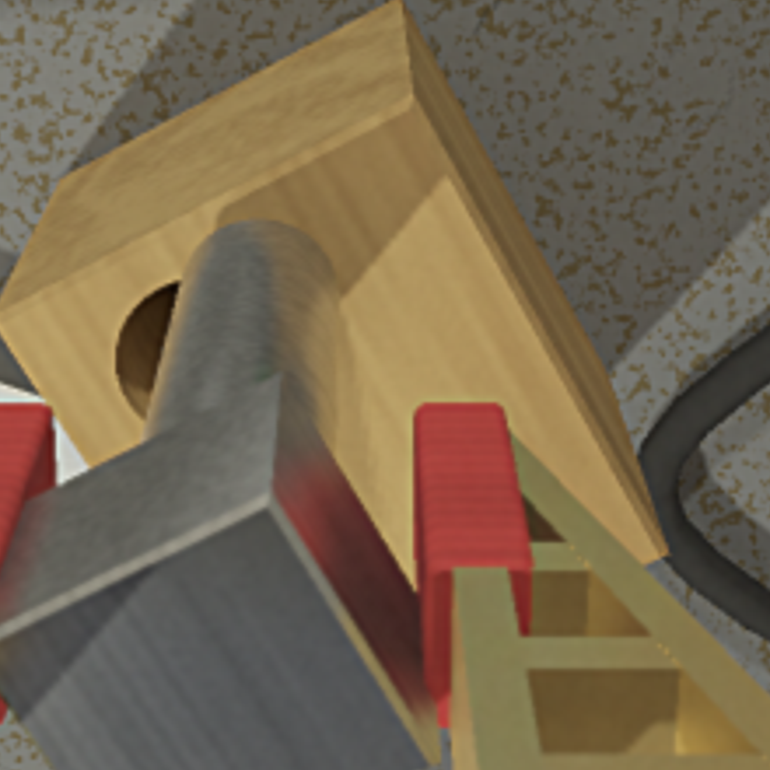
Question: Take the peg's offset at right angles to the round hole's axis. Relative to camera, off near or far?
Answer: Near
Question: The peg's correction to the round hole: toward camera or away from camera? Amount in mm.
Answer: Away from camera, 9.4 mm.
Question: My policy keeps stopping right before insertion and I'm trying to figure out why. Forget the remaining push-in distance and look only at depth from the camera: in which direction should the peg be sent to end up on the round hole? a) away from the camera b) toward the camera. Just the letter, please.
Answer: a
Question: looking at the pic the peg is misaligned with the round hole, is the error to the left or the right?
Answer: to the right
